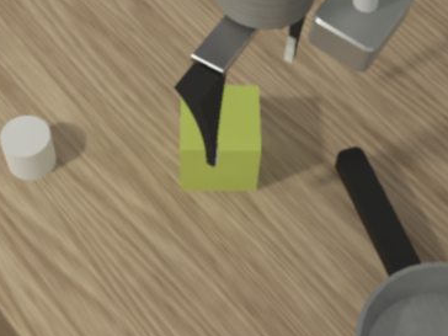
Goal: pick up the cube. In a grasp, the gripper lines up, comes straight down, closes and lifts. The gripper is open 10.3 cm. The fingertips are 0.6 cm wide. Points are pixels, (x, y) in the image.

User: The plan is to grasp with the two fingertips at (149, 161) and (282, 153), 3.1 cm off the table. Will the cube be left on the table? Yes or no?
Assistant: No
